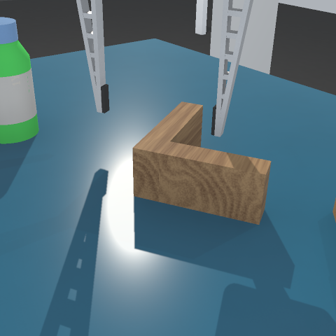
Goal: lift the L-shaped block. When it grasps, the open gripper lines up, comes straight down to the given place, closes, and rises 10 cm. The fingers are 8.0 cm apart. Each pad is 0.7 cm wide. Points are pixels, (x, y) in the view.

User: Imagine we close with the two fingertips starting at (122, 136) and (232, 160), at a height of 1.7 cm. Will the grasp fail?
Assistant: No
